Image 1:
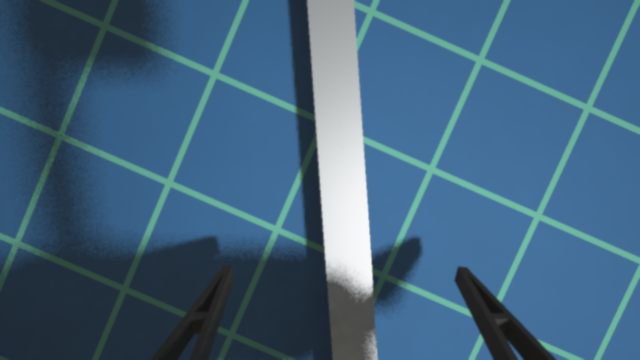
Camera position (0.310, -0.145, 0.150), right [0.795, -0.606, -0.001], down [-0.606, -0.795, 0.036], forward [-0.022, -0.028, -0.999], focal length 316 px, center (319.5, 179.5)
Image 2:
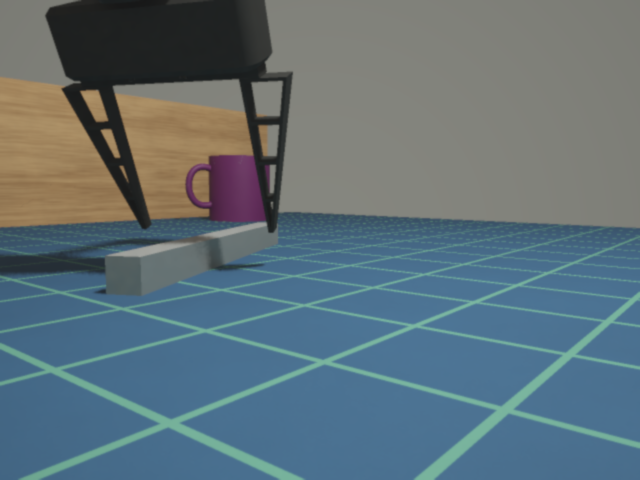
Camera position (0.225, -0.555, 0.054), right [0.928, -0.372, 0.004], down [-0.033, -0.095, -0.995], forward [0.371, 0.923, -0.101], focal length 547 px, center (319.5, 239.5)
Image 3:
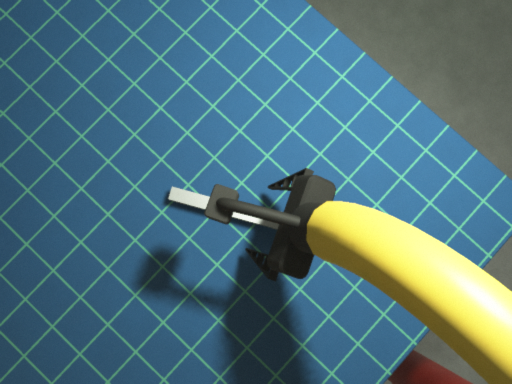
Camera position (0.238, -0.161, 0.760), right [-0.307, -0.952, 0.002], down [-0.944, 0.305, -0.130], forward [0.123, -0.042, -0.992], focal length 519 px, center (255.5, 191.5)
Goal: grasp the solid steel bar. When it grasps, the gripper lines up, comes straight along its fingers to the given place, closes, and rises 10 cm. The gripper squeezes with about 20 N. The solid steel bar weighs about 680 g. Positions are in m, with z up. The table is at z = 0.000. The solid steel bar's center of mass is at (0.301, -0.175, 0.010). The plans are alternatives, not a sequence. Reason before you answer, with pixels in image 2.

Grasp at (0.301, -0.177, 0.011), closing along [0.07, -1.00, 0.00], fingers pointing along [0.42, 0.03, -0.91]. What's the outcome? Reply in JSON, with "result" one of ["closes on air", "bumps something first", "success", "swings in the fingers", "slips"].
Open fingertips: (203, 240) and (238, 253)
Their height above the table: 0.011 m
Way in: clear.
The fingers overlap it by 0.011 m from their tips.
They meet a corner or a slope.
That's too steep for friction to hold.
Answer: {"result": "slips"}

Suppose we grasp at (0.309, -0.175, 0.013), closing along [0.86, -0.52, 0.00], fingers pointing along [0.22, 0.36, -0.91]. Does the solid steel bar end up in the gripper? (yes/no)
Open fingertips: (169, 241) and (292, 244)
Their height above the table: 0.013 m
Way in: clear.
The fingers overlap it by 0.009 m from their tips.
Width at the pads: 0.019 m
Once gripped, the pads press on it head-on.
Weight: about 680 g
Center of mass: (217, 247)
The pads can hold that.
Answer: yes

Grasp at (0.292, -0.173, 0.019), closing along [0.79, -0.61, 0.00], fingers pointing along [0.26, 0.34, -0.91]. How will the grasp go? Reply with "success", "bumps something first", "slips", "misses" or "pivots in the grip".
Open fingertips: (147, 233) and (264, 236)
Their height above the table: 0.019 m
Way in: clear.
The fingers overlap it by 0.002 m from their tips.
Width at the pads: 0.019 m
Once gripped, the pads press on it head-on.
Weight: about 680 g
Center of mass: (217, 247)
The pads can hold that.
Answer: success
